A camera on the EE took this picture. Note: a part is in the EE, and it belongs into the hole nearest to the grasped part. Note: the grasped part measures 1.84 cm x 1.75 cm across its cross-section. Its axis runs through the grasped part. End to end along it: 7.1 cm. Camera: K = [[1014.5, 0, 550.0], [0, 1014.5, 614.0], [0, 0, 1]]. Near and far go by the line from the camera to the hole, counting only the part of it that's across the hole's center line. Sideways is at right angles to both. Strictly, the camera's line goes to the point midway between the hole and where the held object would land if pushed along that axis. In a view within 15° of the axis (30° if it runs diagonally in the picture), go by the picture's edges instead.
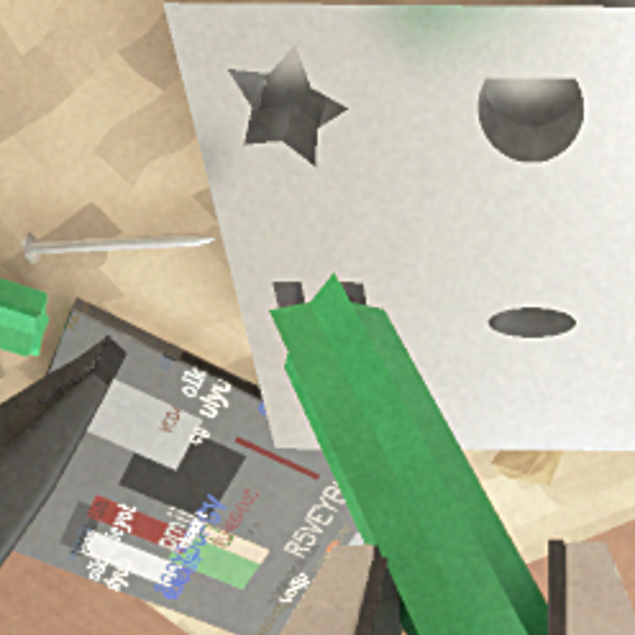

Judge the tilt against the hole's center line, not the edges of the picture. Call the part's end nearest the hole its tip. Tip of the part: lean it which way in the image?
Right
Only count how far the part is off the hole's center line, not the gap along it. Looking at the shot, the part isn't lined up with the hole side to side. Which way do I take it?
Left
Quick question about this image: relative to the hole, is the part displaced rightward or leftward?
It's displaced rightward.
